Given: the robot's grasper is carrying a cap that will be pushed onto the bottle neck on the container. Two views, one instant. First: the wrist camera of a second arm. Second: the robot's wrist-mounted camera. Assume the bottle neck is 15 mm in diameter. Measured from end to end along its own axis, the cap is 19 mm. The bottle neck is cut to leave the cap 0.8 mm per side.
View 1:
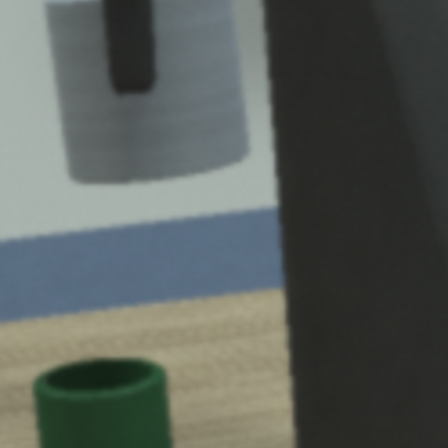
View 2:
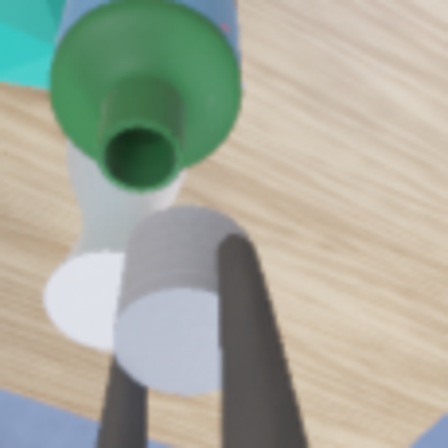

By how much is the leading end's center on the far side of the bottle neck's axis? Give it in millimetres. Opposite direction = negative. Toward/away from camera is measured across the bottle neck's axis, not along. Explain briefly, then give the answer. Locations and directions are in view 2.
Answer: View 2: leading end at [189, 257], bottle neck at [140, 158]
View 1: leading end at [159, 165], bottle neck at [99, 375]
Let g be the gap along the axis, d the offset away from view 2's camera, and s the offset to the right in view 2
s ≈ 8.6 mm
In view 2 it looks 14.0 mm out along the axis: 0.56 g + 0.83 d - 0.04 s = 14.0
In view 1 it looks 21.9 mm out along the axis: 0.96 g - 0.24 d + 0.14 s = 21.9
Solving: g = 22.1 mm, d = 2.3 mm
Final answer: 2.3
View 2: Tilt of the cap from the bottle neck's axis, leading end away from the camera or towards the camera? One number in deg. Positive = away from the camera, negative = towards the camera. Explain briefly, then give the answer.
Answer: If it were straight, the cap would be seen about 40° from end-on
It's seen about 38° from end-on
Its rear end leans 40 - 38 = 2° towards the camera, so its leading end points away from the camera
Final answer: 2
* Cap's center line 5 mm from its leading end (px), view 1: [153, 120]
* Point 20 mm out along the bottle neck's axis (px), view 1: [81, 197]
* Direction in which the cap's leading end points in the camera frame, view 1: [0.15, 0.96, 0.25]
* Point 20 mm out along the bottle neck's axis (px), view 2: [133, 233]
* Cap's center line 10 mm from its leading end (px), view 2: [187, 300]
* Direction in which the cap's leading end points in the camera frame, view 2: [0.04, -0.65, 0.76]
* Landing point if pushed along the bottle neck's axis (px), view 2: [190, 173]
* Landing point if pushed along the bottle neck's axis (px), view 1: [175, 361]
